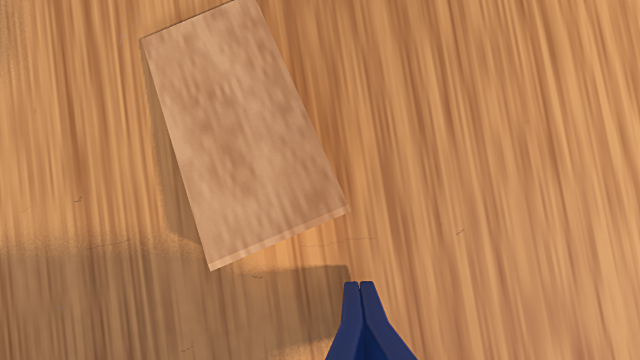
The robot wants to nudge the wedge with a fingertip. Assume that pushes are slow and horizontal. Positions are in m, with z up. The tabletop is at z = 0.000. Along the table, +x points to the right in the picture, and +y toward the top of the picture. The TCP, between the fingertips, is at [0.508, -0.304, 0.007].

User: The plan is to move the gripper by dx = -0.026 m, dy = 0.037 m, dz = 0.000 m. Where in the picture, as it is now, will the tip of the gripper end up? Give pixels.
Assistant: [279, 197]

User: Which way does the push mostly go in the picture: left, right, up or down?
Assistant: up

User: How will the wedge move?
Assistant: It slides along with almost no turn.
